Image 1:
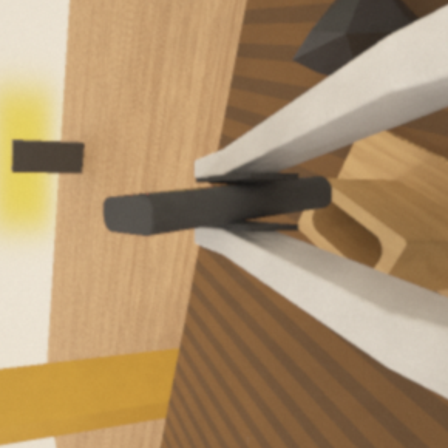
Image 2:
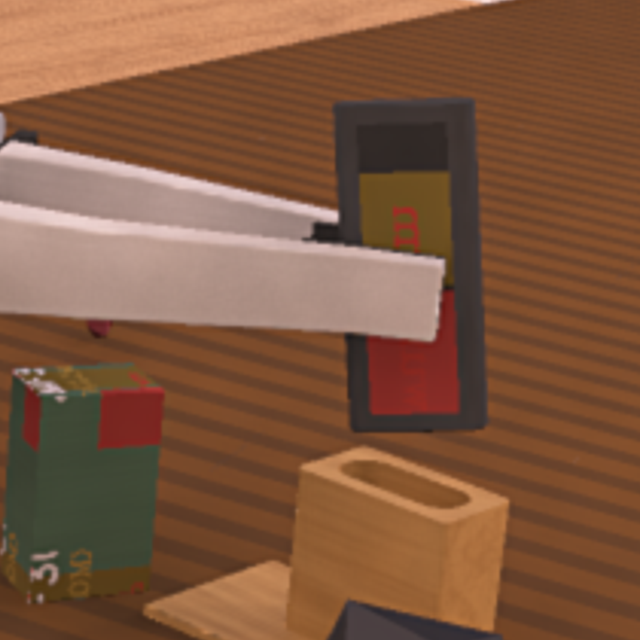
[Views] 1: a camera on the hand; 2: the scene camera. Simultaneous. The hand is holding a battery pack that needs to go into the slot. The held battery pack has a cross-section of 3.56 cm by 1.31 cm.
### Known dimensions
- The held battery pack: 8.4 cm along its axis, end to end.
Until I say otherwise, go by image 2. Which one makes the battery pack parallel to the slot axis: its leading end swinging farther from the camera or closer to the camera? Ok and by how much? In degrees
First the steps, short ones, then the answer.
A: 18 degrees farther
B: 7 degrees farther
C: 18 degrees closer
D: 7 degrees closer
If it were straight, the battery pack would be seen about 71° from end-on
It's seen about 78° from end-on
Its back end leans 78 - 71 = 7° farther from the camera, so its leading end points closer to the camera
=> B

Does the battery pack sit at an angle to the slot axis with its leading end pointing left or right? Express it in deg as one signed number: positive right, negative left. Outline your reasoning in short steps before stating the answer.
Leading end at [419, 427]
50 mm back along its center line: [410, 234]
If it were straight, that would be at [440, 239]
The difference has a component of 30.7 px left
At about 3.98 px/mm, that's 30.7 / 3.98 = 7.7 mm
Its back end leans asin(7.7 / 50) = 9° that way, so its leading end points right
=> 9

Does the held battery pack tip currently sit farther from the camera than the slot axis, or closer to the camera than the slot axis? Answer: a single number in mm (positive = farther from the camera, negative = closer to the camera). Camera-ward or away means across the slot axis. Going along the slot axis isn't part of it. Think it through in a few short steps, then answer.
Image 2: leading end at [419, 427], slot at [404, 483]
Image 1: leading end at [295, 192], slot at [343, 233]
Let g be the gap along the axis, d the offset away from image 2's camera, and s the offset to the right in image 2
s ≈ 2.2 mm
In image 2 it looks 14.8 mm out along the axis: 0.94 g + 0.34 d = 14.8
In image 1 it looks -17.8 mm across the axis (down is positive): 1.0 d = -17.8
Solving: g = 22.2 mm, d = -17.8 mm
=> -17.8

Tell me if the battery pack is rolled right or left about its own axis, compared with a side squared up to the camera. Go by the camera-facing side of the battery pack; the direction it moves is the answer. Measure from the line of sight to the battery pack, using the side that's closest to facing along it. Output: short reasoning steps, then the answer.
Across its leading end, its midline runs from [352, 428] to [486, 425]
Square to the camera, that would run from [352, 430] to [486, 424]
So it's rolled about 8° left
=> Left

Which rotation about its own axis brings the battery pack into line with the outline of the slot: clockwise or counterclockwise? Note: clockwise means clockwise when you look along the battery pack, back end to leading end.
Clockwise
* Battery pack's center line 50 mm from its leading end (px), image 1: [202, 205]
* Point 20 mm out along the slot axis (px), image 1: [306, 234]
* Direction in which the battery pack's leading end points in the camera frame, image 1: [0.89, -0.10, 0.45]
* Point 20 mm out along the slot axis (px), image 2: [412, 412]
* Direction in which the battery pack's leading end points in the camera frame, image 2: [0.03, 0.98, 0.21]
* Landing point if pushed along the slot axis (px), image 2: [410, 507]
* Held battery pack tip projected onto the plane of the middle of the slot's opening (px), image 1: [336, 193]
